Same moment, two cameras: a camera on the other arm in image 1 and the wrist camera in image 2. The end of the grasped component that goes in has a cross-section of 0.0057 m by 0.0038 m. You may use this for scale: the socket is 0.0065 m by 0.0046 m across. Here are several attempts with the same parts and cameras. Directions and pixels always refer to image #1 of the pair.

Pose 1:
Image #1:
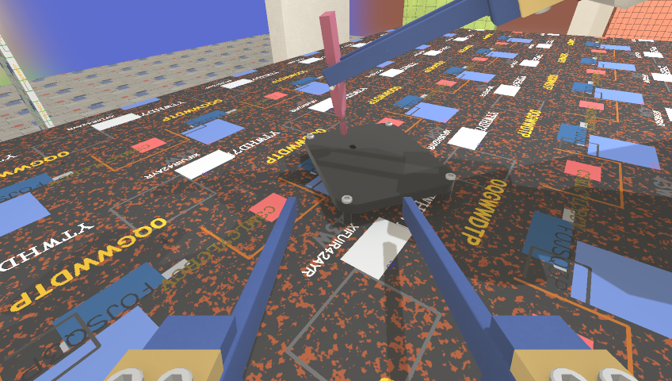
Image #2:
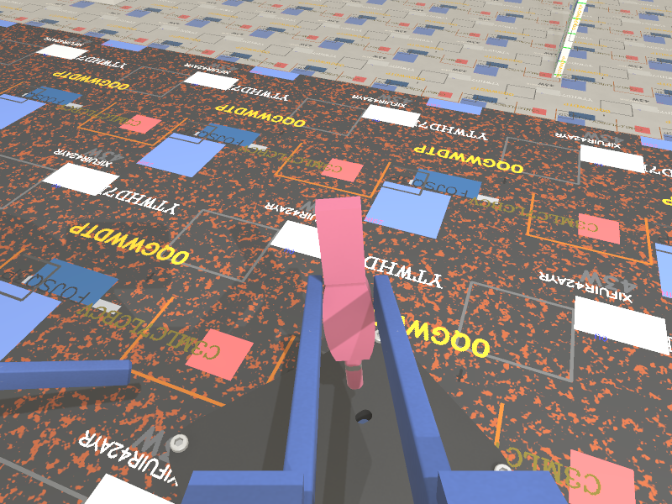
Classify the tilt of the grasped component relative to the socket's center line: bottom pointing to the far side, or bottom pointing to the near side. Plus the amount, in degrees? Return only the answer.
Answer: far side, 5°

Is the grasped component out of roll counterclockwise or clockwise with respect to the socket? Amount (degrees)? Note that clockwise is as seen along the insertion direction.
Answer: clockwise, 33°

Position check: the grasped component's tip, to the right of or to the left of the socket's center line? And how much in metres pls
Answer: left, 0.0058 m

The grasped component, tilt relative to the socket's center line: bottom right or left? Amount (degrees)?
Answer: right, 6°

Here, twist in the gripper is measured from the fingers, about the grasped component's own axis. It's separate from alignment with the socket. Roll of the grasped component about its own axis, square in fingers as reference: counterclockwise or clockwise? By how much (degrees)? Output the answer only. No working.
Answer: 0°
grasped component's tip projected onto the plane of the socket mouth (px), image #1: (344, 148)
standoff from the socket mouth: 0.0118 m

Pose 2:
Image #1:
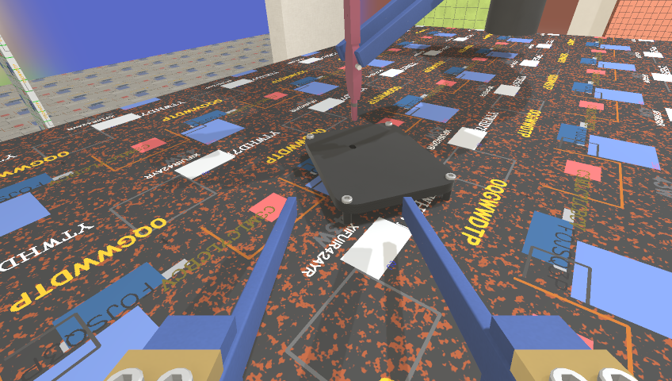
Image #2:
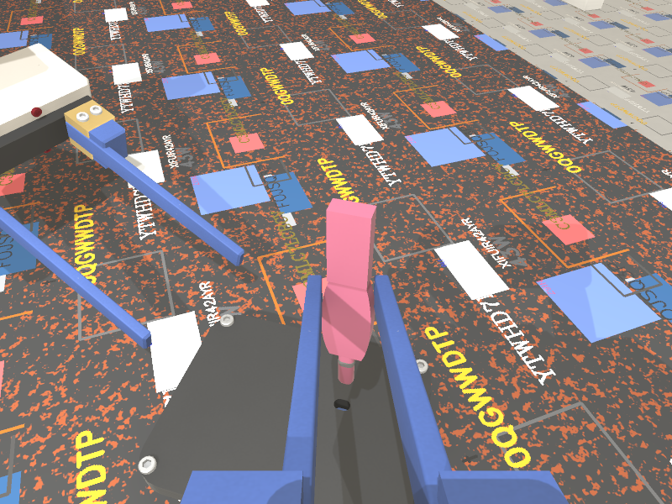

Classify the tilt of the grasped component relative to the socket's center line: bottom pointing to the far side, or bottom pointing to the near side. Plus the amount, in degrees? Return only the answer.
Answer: far side, 2°

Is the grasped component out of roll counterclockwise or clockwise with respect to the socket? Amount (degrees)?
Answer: clockwise, 1°

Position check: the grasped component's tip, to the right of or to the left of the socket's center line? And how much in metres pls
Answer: right, 0.0012 m

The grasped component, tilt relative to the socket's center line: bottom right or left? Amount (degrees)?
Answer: right, 2°

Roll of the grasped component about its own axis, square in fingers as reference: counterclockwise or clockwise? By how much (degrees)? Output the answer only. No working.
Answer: clockwise, 17°
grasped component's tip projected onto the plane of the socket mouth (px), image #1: (354, 145)
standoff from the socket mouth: 0.0203 m
